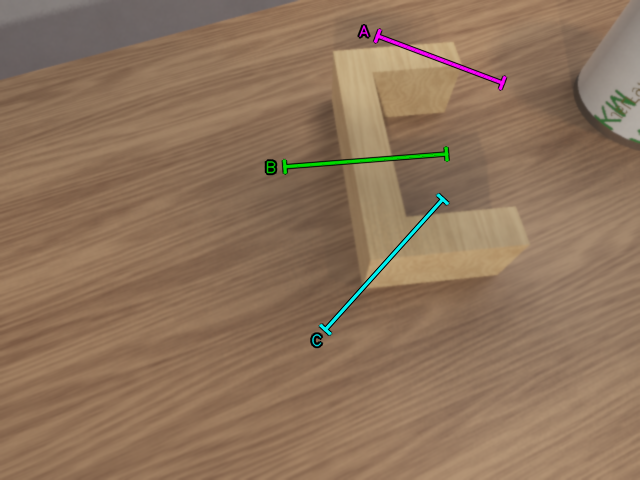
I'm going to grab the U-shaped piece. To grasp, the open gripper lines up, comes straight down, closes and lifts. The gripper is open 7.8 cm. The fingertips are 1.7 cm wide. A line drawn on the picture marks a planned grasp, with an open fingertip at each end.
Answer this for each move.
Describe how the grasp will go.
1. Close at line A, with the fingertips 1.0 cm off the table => The fingers miss it, and close on air.
